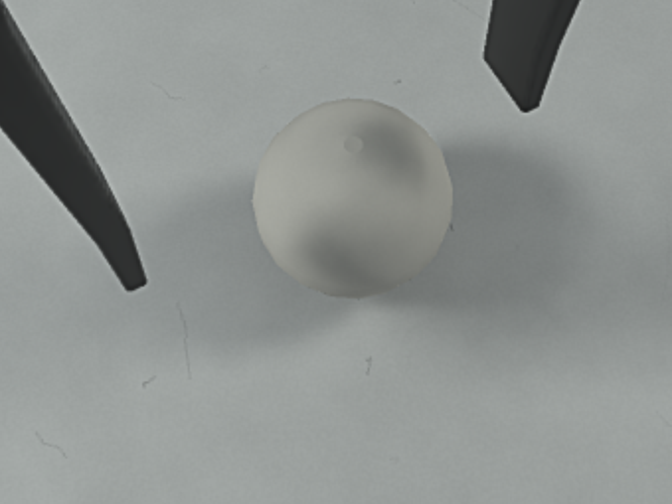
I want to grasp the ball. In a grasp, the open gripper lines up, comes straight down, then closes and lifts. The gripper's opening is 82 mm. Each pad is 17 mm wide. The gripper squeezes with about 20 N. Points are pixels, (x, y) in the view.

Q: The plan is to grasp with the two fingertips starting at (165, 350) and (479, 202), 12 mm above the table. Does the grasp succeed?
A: Yes
